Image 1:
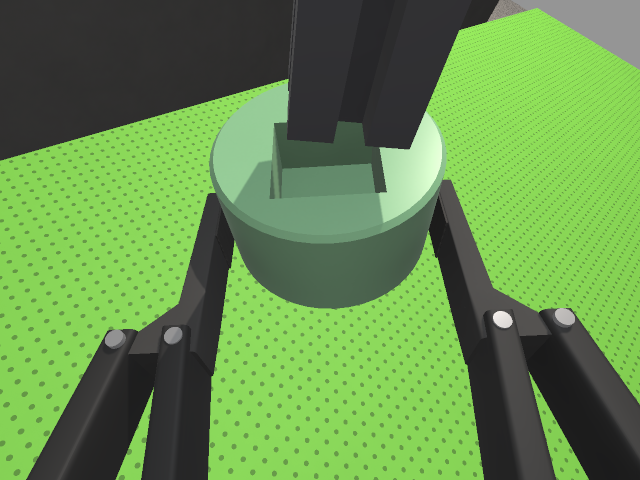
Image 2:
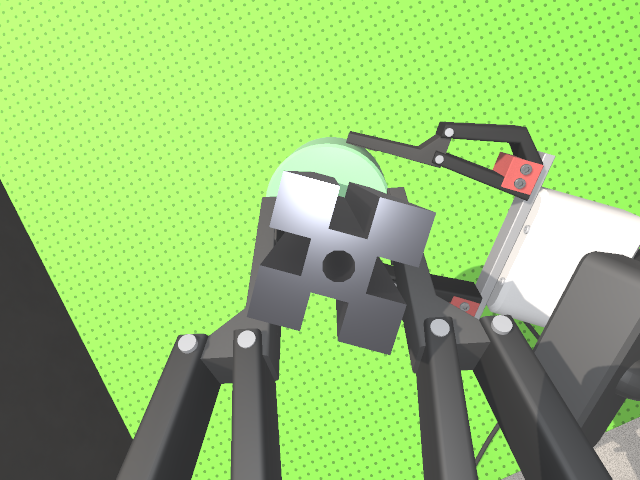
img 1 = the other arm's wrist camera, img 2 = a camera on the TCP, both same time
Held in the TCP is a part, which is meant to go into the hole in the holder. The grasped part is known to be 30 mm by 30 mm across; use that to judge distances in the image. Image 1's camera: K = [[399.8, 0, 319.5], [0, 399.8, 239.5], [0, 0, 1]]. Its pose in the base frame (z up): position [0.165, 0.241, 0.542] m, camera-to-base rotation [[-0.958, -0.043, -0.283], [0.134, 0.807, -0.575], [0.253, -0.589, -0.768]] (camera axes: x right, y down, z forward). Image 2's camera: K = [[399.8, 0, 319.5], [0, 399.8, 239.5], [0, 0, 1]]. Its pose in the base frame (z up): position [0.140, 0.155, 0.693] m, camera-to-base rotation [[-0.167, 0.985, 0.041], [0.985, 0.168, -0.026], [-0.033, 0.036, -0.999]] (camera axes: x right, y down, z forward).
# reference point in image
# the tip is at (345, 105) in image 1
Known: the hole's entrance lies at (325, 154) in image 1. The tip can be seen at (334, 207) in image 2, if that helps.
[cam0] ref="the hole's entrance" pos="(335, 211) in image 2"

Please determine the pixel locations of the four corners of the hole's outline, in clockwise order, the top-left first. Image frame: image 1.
(274, 123), (374, 116), (386, 192), (269, 199)

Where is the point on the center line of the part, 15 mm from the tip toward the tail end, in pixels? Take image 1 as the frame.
(357, 50)

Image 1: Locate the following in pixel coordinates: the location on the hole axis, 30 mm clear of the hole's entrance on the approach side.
(320, 56)

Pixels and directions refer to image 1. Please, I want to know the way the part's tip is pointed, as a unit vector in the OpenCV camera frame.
[-0.13, 0.57, 0.81]

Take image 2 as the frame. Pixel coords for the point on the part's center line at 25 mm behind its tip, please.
(334, 212)

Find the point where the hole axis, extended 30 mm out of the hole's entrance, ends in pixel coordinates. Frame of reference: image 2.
(332, 227)

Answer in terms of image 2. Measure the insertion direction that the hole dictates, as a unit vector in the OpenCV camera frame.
[0.08, -0.34, 0.94]

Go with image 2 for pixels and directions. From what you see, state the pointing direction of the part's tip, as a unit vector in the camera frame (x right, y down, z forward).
[0.03, -0.17, 0.99]

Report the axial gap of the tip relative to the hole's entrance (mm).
15

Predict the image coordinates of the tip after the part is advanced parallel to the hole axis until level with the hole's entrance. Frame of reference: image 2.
(335, 200)

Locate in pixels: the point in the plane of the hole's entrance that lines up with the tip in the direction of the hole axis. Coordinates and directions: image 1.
(345, 149)

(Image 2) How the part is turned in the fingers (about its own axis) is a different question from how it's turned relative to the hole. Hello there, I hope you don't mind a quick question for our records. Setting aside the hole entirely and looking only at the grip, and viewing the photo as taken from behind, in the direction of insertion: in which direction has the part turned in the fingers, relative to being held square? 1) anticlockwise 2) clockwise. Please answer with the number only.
2

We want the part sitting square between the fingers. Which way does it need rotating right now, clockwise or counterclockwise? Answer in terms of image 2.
It needs rotating counterclockwise, by 19°.

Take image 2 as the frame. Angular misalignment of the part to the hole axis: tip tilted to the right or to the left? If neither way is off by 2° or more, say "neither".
neither

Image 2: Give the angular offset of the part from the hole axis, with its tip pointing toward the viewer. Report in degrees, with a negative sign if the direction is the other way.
-11

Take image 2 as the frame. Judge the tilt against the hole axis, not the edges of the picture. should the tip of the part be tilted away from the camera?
no

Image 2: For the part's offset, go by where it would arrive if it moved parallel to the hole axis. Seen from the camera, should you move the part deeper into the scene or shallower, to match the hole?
Deeper

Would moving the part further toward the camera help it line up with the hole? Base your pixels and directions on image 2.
No

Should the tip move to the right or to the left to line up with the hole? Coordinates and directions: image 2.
Right

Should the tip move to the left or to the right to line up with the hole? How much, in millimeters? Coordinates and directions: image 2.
1 mm right

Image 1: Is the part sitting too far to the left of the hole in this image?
No

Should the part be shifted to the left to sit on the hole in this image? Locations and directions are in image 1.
Yes
